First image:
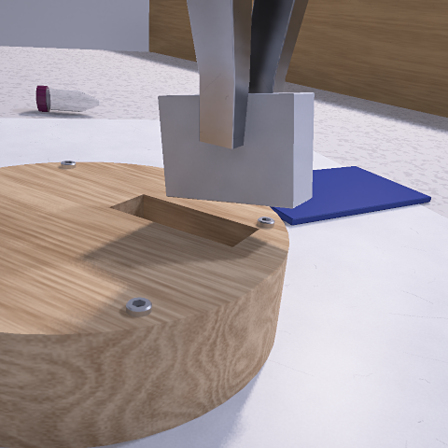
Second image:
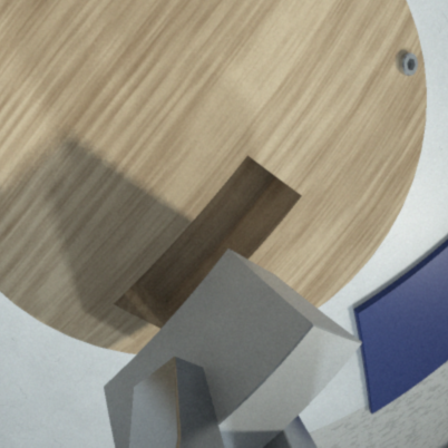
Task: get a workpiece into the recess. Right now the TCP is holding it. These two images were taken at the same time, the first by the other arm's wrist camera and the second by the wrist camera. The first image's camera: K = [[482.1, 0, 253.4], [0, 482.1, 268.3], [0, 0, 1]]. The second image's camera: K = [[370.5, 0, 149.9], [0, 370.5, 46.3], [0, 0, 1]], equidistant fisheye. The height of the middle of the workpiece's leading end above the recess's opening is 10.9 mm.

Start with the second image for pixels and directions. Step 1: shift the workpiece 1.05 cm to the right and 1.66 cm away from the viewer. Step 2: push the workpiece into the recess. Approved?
Not yet. That move goes the wrong way. Swing the workpiece's rear end 10 deg to the left and 3 deg away from the viewer, pivoting on its leading end. Shift the workpiece 1.05 cm to the right and 1.66 cm toward the viewer. Then push it straight in.
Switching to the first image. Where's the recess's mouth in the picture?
(183, 218)
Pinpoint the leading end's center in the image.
(237, 197)
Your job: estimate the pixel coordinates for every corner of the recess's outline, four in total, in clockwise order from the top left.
(108, 207), (143, 194), (259, 228), (232, 247)
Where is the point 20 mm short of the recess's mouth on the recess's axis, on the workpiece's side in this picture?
(185, 166)
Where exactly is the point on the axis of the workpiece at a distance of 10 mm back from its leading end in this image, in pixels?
(236, 169)
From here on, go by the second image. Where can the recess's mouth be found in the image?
(207, 256)
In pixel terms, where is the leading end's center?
(189, 336)
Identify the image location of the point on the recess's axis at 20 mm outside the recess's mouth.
(226, 301)
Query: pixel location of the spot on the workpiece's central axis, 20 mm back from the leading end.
(217, 385)
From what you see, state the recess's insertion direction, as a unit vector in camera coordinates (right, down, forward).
[-0.06, 0.01, 1.00]
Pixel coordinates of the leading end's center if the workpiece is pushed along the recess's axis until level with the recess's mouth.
(183, 311)
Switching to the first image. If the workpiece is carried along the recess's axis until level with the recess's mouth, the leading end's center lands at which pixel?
(235, 225)
